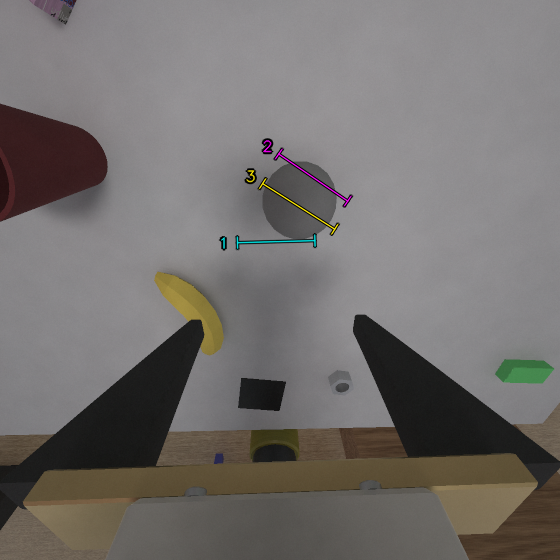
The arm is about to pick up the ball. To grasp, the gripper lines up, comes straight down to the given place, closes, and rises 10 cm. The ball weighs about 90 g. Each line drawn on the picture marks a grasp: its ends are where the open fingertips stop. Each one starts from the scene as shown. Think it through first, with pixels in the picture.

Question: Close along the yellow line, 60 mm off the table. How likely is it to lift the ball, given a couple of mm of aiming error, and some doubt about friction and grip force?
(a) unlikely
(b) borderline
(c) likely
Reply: Open fingertips: [262, 183] and [334, 229]
Way in: clear.
The fingers overlap it by 6 mm from their tips.
They meet a corner or a slope.
That's too steep for friction to hold.
Answer: a

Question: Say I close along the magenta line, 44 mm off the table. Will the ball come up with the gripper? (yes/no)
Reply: Open fingertips: [278, 154] and [347, 201]
Way in: clear.
The fingers overlap it by 16 mm from their tips.
They meet a corner or a slope.
That's too steep for friction to hold.
Answer: no
